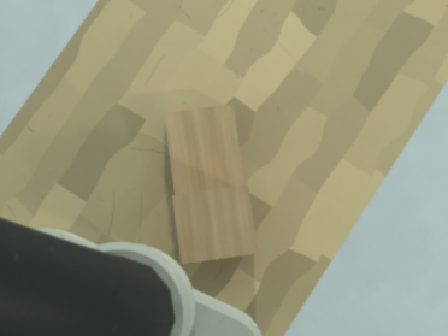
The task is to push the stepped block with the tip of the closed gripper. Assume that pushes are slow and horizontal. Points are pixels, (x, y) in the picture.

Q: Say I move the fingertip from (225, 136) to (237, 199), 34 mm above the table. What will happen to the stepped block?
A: It slides, and turns clockwise by about 15° (seen from above).
